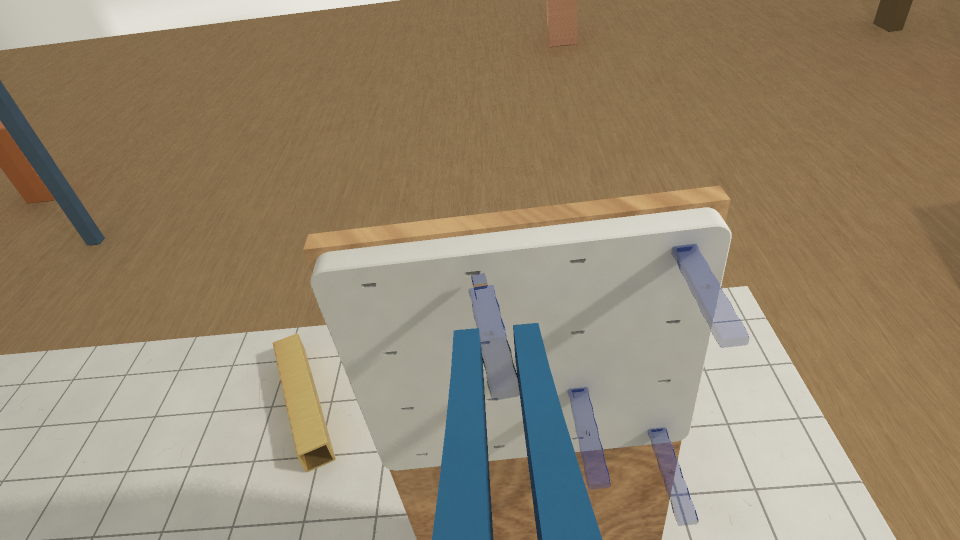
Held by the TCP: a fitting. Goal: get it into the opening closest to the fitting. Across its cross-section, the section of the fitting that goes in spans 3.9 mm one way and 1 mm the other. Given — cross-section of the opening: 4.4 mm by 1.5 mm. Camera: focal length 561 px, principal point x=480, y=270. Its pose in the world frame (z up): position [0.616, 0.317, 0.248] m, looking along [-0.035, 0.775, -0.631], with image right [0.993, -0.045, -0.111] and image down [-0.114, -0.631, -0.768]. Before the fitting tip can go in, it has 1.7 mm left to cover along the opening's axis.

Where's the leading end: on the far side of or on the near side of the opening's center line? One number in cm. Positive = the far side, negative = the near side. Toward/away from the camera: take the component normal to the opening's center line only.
-0.07
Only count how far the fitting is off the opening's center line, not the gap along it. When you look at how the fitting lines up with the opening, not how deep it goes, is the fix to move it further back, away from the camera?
Yes
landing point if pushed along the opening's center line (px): x=477, y=271
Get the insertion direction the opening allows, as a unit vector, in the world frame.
[0.00, 1.00, 0.00]
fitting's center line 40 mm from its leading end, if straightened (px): x=485, y=392
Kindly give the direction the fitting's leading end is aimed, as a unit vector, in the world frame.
[-0.10, 0.99, 0.00]
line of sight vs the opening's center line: 40°
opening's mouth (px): x=472, y=273
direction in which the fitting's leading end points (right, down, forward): [-0.15, -0.62, 0.77]
